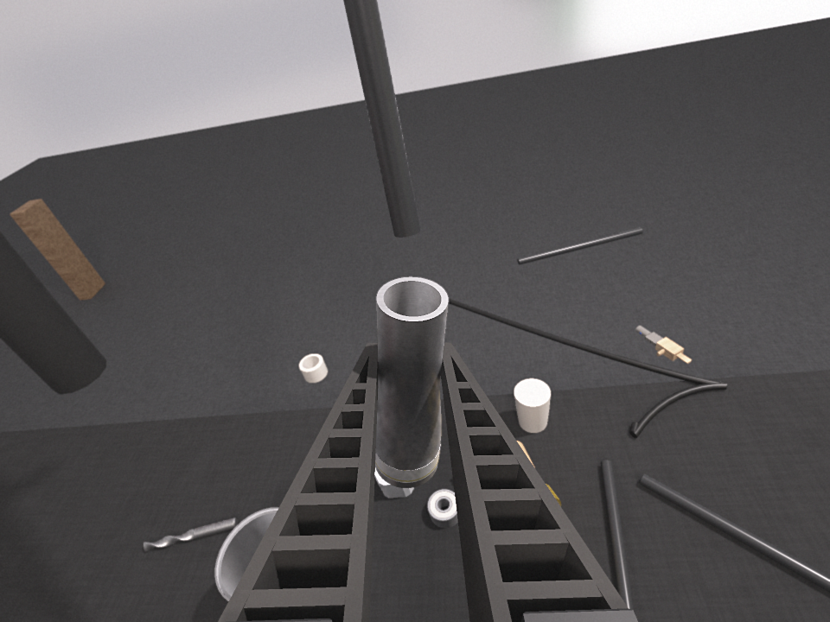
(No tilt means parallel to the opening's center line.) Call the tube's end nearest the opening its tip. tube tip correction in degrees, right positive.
-13
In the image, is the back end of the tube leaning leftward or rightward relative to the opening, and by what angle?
Leftward, 13°
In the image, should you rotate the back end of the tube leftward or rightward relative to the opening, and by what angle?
Rightward, 13°
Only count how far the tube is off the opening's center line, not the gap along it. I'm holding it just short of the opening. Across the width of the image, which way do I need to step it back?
To the right.
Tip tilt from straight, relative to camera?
13° toward the camera.
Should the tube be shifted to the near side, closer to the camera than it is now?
Yes
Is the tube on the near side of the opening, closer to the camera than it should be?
No
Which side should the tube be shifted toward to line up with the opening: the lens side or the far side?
the lens side
